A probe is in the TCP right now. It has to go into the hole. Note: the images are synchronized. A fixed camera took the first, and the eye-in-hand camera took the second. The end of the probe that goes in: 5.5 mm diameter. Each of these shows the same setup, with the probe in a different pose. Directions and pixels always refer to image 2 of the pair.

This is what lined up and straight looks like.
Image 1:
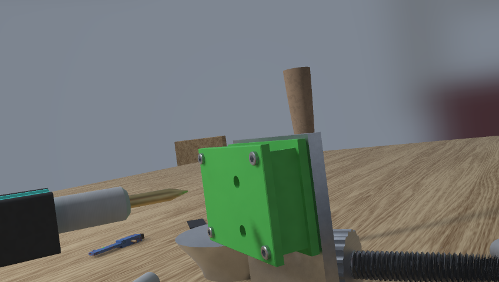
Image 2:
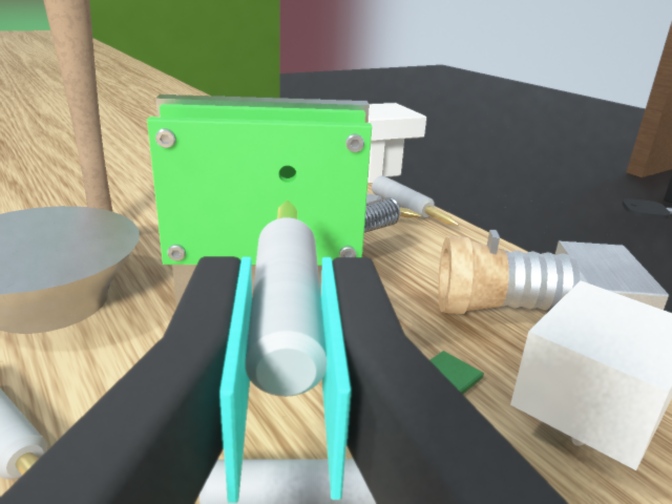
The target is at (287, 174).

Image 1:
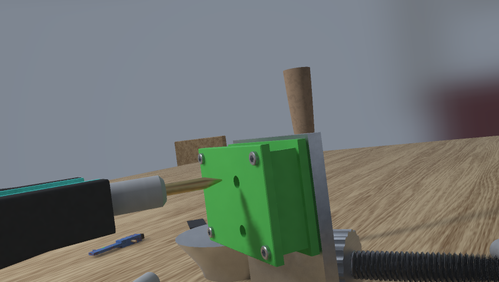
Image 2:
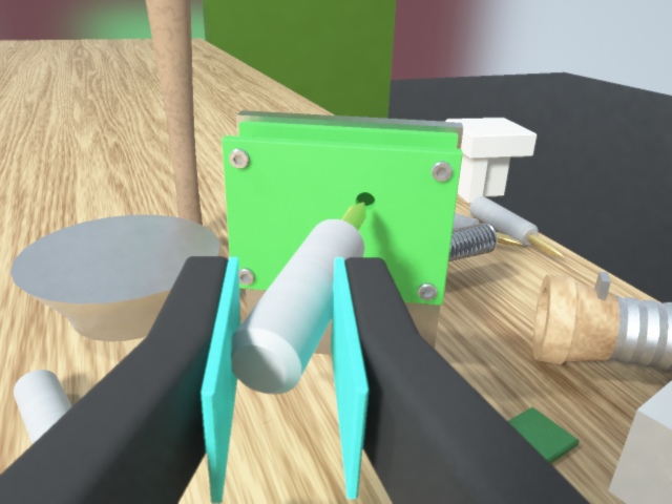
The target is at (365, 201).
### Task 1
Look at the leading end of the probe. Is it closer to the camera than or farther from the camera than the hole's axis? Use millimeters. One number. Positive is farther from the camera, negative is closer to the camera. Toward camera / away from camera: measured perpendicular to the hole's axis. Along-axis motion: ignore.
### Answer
-2.1
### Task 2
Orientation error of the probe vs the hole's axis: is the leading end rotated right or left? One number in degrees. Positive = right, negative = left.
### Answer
9
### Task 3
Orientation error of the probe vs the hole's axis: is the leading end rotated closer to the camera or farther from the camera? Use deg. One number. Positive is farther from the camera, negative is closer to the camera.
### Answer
-2
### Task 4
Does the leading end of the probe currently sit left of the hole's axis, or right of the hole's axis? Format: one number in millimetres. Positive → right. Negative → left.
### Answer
-0.4
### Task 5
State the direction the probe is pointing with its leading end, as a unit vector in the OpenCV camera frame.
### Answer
[0.27, -0.44, 0.85]
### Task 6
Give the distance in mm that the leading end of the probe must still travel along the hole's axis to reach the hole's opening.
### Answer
7.2 mm

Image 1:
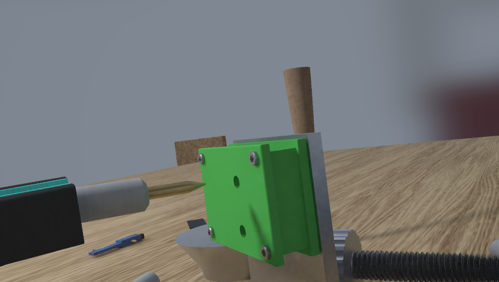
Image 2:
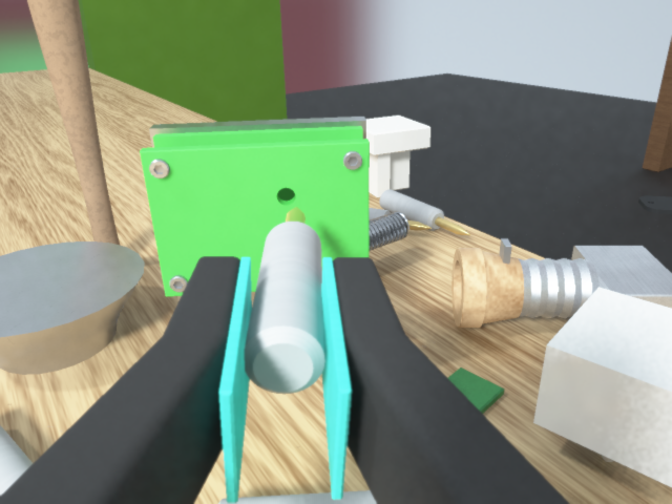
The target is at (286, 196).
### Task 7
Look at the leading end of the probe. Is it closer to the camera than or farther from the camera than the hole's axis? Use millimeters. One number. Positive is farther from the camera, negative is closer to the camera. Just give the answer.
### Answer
-2.3
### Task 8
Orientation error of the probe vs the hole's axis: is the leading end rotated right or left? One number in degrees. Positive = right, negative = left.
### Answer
2
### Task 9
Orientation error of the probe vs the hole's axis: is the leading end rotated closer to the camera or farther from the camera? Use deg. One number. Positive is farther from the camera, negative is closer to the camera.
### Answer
0
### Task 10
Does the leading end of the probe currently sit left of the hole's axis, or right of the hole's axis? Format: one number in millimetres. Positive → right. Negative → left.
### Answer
3.2
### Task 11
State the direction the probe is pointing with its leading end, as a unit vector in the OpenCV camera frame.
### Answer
[-0.04, -0.42, 0.91]
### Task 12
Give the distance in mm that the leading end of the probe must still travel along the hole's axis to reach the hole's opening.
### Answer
16.8 mm

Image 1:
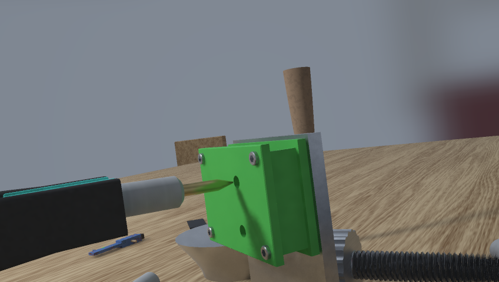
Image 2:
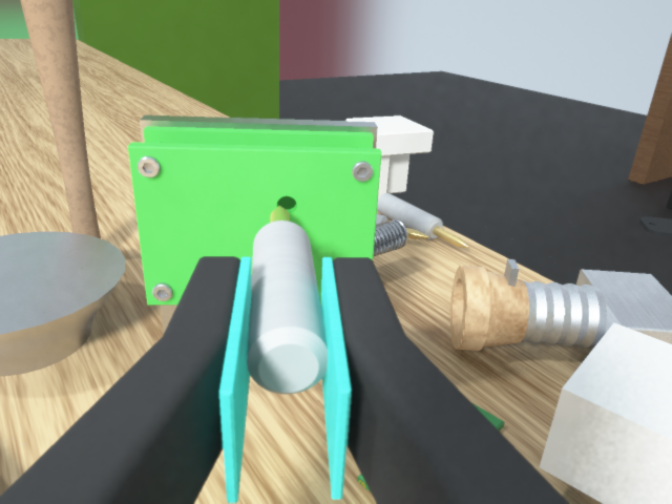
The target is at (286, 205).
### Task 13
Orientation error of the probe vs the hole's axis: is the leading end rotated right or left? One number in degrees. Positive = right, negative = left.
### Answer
-2
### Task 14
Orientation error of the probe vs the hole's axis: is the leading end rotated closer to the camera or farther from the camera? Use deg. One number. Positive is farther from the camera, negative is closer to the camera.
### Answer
1
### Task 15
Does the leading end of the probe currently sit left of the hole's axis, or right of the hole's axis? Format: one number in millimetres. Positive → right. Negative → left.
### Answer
-2.1
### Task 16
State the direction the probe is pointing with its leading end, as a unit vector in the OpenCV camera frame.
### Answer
[-0.11, -0.43, 0.90]
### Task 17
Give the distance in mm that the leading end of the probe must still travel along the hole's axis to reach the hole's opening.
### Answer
0.9 mm

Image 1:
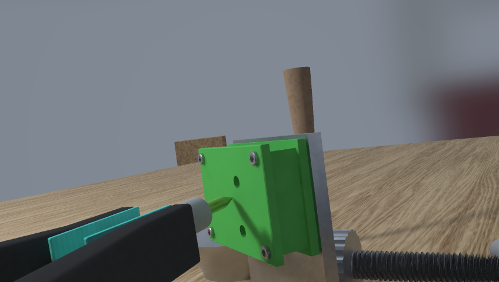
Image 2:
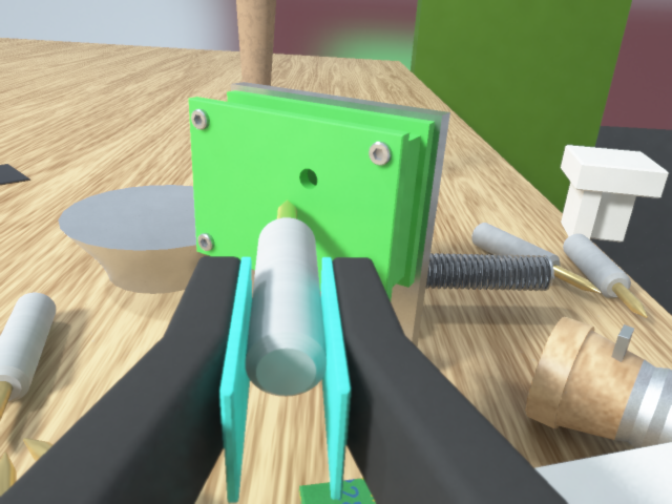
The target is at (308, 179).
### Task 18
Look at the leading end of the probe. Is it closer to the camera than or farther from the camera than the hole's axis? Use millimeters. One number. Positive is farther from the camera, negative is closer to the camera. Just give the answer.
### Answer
10.0
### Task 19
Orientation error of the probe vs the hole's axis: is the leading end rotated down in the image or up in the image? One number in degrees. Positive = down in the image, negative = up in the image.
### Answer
-19
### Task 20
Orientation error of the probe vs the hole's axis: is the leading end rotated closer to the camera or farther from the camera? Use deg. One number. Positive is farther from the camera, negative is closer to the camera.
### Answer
28
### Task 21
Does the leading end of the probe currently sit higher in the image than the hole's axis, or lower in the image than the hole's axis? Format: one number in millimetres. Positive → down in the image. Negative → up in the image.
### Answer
3.3
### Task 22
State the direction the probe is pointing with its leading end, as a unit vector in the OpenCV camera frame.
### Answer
[-0.08, -0.46, 0.89]
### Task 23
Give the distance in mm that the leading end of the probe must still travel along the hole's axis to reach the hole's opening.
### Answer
0.4 mm
